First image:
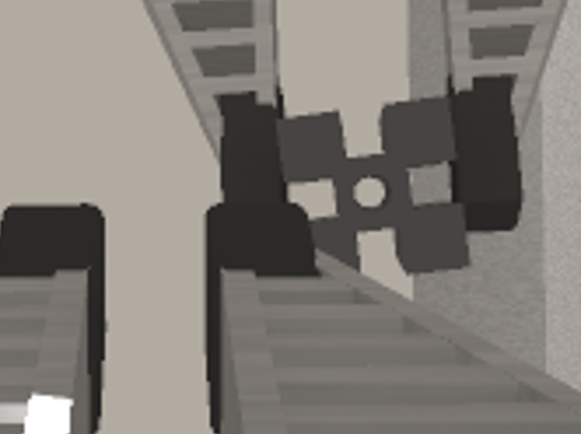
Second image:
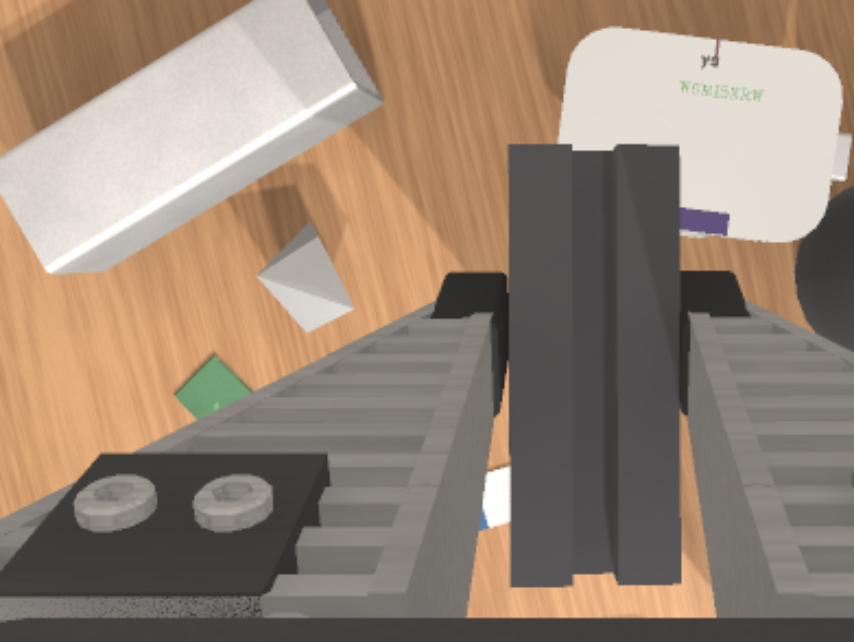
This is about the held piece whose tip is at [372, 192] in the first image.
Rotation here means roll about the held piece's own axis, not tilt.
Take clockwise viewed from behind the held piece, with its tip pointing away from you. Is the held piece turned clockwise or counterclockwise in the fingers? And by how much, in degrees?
4° clockwise

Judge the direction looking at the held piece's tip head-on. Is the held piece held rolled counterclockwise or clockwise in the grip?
counterclockwise

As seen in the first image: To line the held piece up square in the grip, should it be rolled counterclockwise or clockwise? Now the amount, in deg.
4° clockwise

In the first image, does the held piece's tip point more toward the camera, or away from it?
toward
